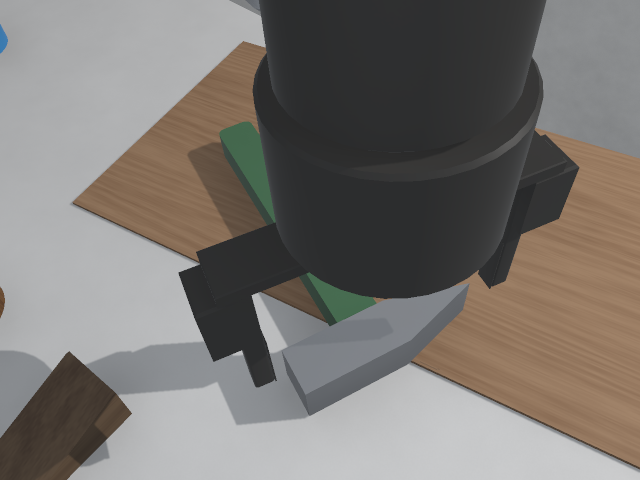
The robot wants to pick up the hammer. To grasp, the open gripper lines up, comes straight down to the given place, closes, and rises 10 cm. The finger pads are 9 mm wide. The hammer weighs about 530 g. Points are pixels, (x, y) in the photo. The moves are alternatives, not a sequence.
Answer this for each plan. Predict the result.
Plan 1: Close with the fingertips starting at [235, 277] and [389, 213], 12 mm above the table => It swings in the fingers, since they grip too far from its center of mass.
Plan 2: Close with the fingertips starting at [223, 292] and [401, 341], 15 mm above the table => A finger hits the hammer on the way in.
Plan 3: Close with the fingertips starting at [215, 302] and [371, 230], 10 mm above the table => It swings in the fingers, since they grip too far from its center of mass.
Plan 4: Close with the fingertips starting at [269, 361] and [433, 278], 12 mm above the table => It's held firmly, and lifts cleanly.
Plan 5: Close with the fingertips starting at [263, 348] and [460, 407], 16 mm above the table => It swings in the fingers, since they grip too far from its center of mass.
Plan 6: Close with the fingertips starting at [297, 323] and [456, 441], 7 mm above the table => It's held firmly, and lifts cleanly.
